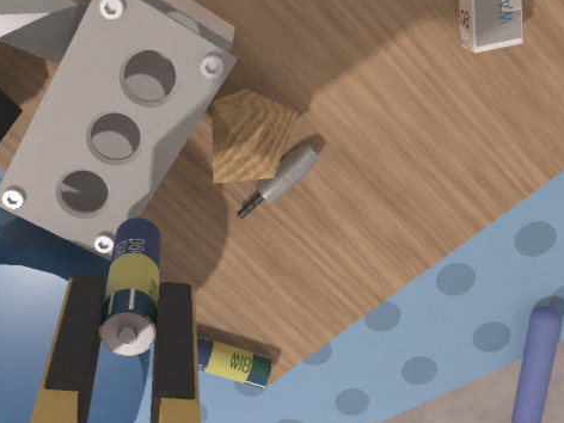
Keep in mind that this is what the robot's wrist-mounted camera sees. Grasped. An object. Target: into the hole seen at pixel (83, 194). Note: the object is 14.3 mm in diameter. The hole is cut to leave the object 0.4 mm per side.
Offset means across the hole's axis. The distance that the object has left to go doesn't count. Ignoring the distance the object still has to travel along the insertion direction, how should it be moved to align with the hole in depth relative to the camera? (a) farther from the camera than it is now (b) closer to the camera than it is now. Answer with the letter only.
b

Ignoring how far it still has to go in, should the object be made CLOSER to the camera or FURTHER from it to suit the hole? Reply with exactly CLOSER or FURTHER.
CLOSER

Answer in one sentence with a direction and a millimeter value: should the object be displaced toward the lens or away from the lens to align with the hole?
It should be displaced 7.8 mm toward the lens.

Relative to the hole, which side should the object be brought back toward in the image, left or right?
Left
